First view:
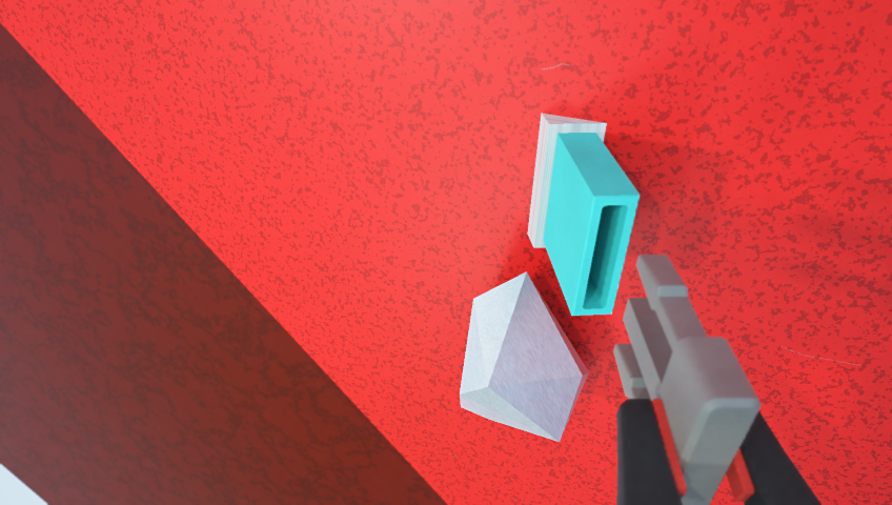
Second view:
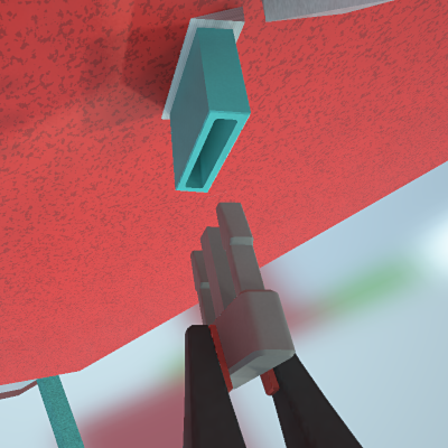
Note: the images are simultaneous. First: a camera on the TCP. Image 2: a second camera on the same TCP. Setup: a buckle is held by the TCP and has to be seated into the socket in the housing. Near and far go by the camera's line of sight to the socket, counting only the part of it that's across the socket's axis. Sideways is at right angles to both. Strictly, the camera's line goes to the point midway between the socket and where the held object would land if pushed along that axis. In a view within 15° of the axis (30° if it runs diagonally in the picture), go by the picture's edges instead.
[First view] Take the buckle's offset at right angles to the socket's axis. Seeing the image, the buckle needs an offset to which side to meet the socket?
The left
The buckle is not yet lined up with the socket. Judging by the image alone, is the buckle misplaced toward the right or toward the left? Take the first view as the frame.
Toward the right
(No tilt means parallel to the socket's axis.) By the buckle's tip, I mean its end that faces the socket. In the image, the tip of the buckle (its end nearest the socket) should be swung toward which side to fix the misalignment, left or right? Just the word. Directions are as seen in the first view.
left
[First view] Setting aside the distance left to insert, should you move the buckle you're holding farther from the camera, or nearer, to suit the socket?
Farther
